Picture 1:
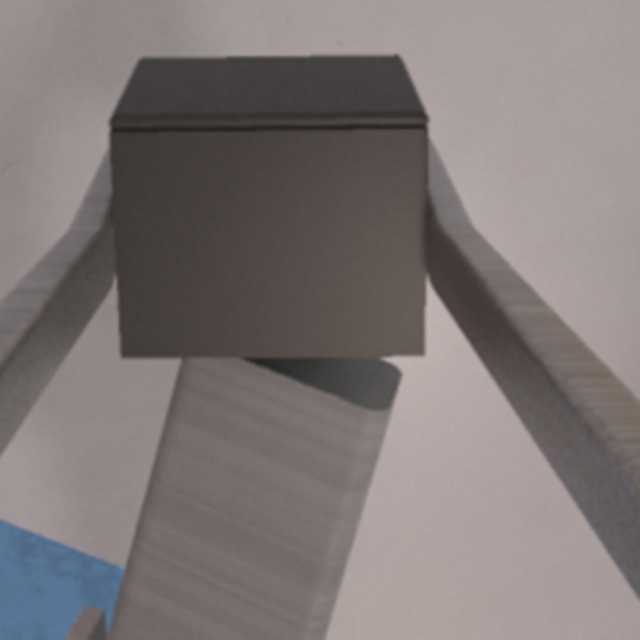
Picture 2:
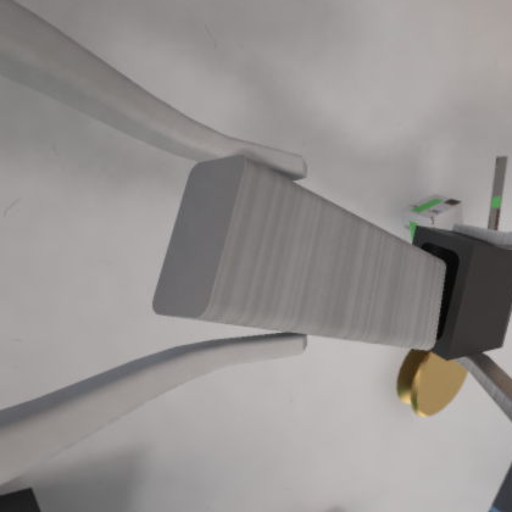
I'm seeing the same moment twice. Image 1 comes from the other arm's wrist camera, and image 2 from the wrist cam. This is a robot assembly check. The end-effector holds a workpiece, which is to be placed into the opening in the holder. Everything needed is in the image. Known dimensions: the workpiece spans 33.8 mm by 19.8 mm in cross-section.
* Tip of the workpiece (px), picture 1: (297, 351)
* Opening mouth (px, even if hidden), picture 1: (272, 304)
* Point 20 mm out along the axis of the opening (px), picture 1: (274, 412)
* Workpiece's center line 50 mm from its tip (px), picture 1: (220, 625)
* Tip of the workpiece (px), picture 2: (418, 303)
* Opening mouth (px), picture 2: (431, 290)
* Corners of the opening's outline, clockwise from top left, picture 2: (421, 239), (461, 253), (440, 344), (403, 323)
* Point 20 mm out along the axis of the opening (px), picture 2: (390, 292)
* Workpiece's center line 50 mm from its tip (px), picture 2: (311, 269)
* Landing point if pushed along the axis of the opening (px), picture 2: (432, 302)
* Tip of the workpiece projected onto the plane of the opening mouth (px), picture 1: (297, 310)

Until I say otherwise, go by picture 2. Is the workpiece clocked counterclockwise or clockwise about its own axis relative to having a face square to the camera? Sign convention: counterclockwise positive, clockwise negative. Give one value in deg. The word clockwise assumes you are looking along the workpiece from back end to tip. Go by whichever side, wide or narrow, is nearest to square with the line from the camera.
11.7

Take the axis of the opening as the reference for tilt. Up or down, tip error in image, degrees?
Down 12.6°

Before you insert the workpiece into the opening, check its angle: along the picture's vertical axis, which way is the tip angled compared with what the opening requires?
Down

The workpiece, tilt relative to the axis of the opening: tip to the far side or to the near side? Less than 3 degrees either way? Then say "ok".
Far side

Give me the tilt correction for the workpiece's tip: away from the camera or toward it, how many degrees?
Toward the camera, 11.5°

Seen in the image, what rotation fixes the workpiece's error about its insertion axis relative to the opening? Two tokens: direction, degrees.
clockwise 17.0

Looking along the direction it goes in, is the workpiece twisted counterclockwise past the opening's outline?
Yes.

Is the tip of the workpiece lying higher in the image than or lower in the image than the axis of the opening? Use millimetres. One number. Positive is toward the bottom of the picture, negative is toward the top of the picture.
4.5

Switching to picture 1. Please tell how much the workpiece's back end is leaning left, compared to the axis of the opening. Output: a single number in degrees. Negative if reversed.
15.8

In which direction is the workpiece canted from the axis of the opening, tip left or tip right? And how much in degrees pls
Right, 15.8 degrees
